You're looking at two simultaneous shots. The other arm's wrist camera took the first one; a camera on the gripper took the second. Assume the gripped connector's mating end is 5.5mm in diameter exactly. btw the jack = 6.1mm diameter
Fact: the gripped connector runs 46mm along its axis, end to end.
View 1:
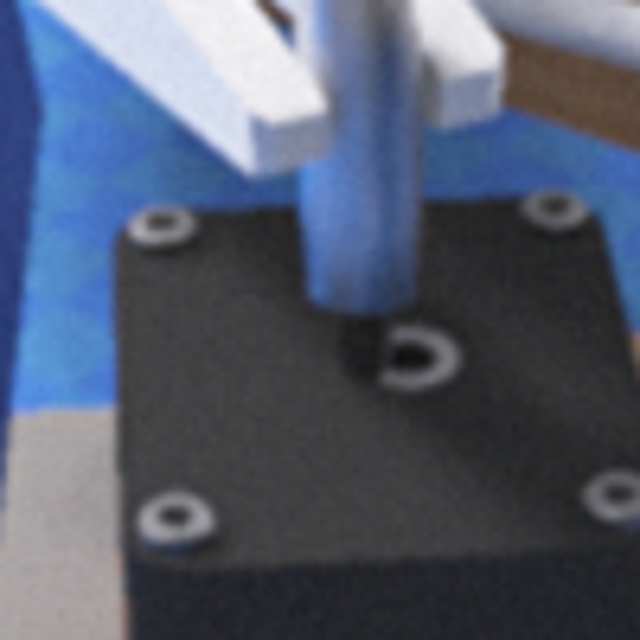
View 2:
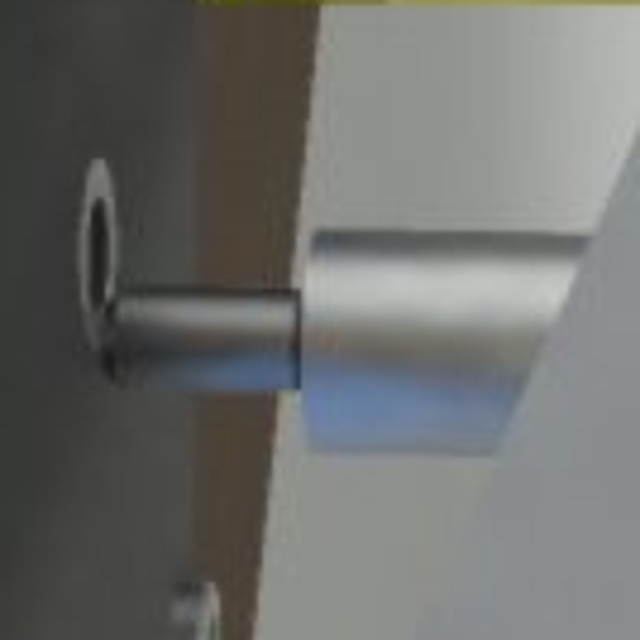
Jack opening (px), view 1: x=409, y=358
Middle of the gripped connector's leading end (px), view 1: x=366, y=369
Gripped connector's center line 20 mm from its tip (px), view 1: x=362, y=203
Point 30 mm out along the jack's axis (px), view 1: x=410, y=103
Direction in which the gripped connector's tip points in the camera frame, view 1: [0.00, 0.77, 0.63]
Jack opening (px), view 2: x=97, y=254
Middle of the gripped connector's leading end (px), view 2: x=107, y=337
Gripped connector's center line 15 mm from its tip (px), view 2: x=389, y=341
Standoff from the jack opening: 0.2 mm
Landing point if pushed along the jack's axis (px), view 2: x=103, y=337
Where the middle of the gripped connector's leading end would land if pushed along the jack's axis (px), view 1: x=366, y=370
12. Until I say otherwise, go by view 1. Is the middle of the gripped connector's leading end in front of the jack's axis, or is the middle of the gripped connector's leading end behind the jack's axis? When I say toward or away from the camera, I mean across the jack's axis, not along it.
In front
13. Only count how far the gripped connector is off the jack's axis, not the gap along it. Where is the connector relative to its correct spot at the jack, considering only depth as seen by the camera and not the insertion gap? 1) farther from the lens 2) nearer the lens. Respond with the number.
2
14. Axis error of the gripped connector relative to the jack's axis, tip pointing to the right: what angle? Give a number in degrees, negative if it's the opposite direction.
1
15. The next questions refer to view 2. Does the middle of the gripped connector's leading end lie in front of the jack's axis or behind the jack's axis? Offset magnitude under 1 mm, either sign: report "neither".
Behind
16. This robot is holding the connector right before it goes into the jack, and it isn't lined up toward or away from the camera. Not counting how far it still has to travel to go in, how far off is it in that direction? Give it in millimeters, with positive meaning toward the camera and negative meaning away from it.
-2.2 mm
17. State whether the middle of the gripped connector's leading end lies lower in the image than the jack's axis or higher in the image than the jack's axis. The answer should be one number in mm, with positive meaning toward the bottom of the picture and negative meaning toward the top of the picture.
4.3
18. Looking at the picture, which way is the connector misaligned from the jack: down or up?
Down
